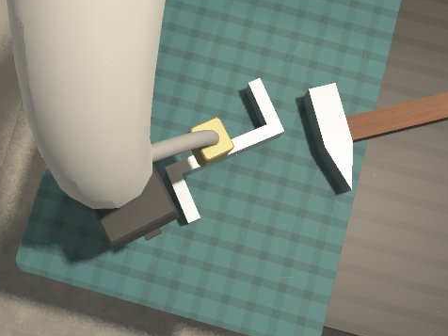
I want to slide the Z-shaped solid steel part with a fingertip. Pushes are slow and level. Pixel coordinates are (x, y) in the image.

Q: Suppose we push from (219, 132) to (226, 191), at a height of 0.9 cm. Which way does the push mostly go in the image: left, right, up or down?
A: down

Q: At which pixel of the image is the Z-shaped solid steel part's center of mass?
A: (224, 151)

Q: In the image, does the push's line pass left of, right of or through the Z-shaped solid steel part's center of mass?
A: Through it

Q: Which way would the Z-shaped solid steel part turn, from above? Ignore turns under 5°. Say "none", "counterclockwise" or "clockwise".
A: none
